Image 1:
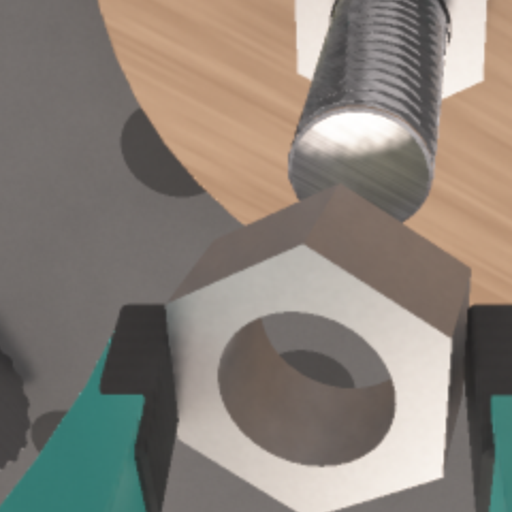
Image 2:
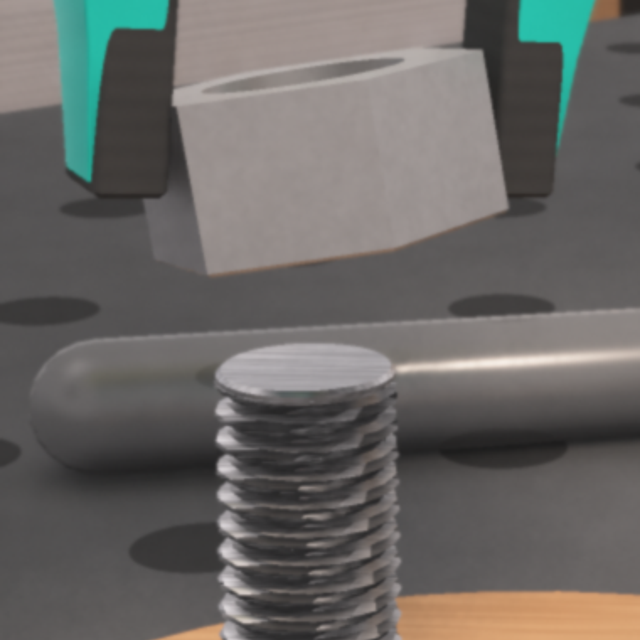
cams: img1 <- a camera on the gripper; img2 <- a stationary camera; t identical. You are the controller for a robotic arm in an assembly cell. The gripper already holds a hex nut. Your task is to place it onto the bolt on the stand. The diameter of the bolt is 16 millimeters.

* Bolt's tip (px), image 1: (359, 173)
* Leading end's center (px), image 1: (339, 318)
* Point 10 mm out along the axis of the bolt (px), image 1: (349, 226)
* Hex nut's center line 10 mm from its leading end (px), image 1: (315, 371)
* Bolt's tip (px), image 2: (306, 366)
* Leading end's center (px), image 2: (332, 237)
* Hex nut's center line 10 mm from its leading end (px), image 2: (311, 118)
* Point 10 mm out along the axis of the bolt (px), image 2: (304, 254)
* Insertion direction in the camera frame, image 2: [-0.03, 0.97, 0.22]
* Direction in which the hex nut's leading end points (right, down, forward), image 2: [0.14, 0.98, 0.15]
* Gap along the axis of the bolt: 14 mm
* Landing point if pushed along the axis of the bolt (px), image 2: (334, 394)
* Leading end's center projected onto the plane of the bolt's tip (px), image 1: (354, 241)
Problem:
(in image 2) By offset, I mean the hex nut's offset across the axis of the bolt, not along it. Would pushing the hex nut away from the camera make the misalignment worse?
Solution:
No
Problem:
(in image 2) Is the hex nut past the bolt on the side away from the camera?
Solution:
No
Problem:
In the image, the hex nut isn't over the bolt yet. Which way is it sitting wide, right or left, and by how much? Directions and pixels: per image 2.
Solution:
Right, 2 mm
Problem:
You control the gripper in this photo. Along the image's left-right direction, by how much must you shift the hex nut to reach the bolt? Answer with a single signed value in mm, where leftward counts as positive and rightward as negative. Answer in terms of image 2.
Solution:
+2 mm
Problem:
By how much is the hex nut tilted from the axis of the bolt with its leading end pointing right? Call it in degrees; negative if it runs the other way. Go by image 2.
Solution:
8.8
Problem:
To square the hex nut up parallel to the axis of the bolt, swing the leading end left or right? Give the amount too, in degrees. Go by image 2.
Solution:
Left, 8.8°
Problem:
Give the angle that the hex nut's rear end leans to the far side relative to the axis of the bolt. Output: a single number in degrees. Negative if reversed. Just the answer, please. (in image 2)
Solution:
5.8
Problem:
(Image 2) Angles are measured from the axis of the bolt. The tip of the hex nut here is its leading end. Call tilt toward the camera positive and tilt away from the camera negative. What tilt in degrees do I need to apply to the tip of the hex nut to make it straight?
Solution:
-5.8°
